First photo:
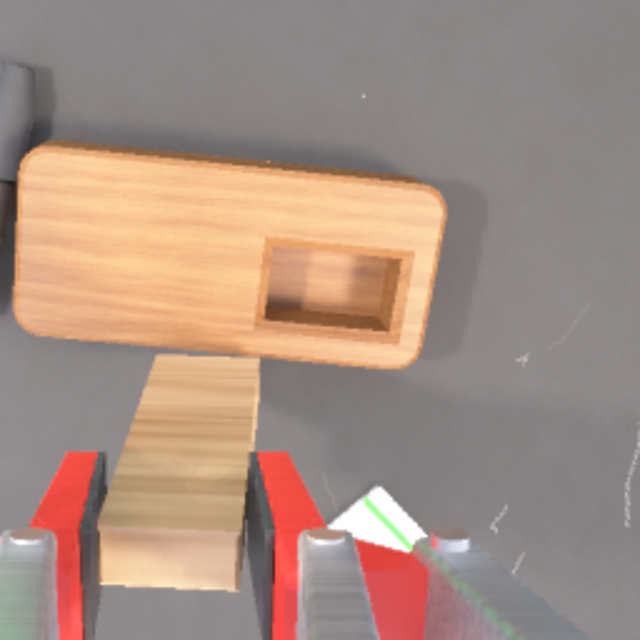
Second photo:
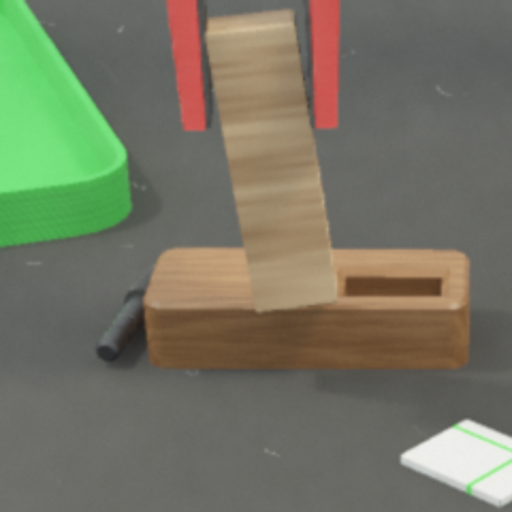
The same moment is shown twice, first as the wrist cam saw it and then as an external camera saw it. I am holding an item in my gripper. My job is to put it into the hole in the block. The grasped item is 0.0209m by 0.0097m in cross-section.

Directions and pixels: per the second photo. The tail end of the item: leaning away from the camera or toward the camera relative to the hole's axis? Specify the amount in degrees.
toward, 5°
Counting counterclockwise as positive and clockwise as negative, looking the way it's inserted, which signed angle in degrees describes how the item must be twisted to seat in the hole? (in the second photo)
-6°
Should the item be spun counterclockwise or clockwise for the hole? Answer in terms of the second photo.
Clockwise
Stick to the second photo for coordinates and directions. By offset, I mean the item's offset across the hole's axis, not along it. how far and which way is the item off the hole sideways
25 mm left
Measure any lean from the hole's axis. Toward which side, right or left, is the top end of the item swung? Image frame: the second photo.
left
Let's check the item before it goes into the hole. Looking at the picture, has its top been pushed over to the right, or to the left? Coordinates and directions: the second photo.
Left
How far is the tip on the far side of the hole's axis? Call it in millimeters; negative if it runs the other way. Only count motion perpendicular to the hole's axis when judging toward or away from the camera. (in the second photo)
-17
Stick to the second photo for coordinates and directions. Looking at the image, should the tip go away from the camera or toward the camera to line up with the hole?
away
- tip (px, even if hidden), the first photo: (207, 377)
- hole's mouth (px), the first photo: (333, 291)
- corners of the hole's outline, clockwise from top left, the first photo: (273, 247), (404, 260), (391, 334), (264, 322)
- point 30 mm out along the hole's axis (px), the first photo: (354, 325)
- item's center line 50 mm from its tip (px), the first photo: (184, 483)
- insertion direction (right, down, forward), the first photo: [0.01, -0.38, 0.92]
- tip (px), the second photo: (297, 299)
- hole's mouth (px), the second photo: (392, 281)
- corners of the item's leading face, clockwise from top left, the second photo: (259, 296), (334, 287), (335, 303), (259, 312)
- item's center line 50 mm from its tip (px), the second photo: (266, 120)
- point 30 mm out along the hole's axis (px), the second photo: (389, 175)
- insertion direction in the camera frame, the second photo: [-0.03, 0.86, 0.51]
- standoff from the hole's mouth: 4 mm
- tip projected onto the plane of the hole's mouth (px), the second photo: (297, 312)
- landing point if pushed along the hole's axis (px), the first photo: (207, 373)
